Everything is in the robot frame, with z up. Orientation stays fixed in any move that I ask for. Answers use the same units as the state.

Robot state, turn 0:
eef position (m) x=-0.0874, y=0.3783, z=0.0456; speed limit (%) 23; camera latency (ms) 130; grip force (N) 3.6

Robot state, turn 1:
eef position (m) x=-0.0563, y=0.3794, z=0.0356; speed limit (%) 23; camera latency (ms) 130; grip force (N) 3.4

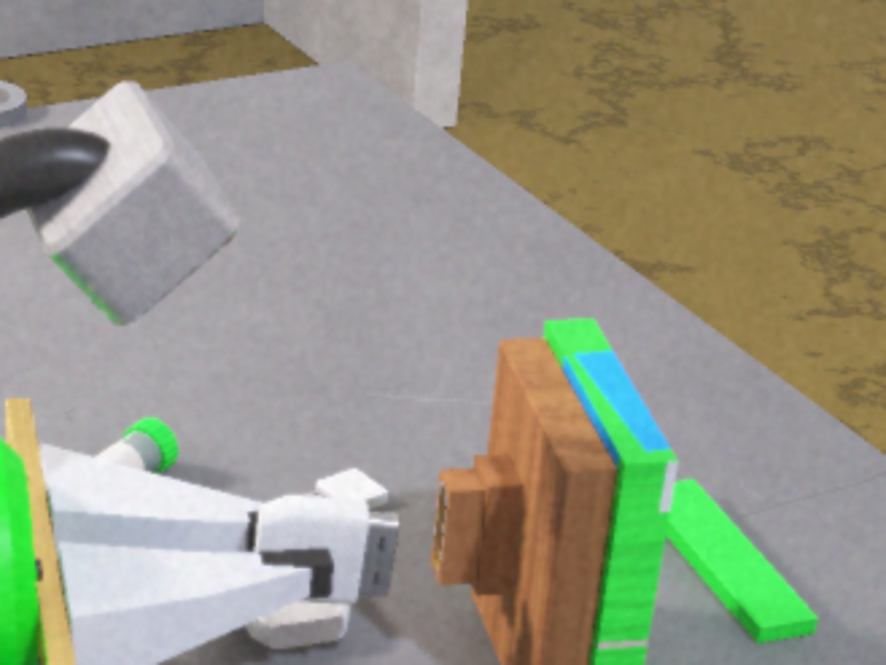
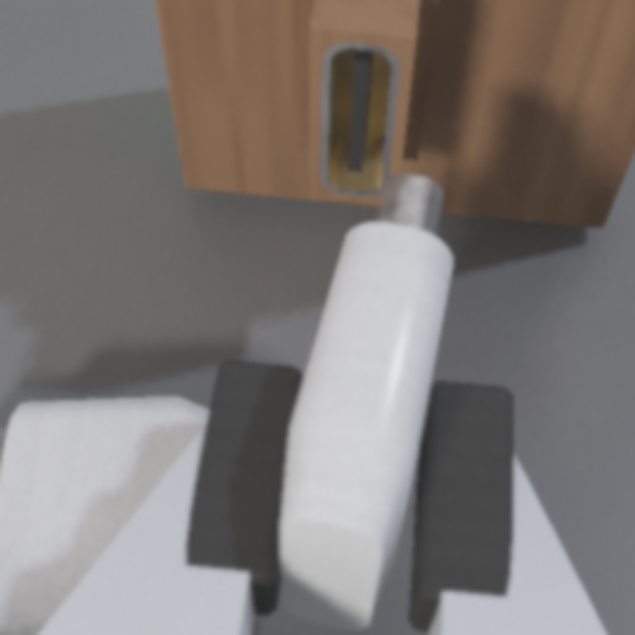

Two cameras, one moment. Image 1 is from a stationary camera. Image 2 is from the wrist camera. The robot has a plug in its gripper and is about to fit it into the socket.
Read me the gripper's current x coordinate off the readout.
-0.0563
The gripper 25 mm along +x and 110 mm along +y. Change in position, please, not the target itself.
x=0.0250, y=0.1100, z=0.0000
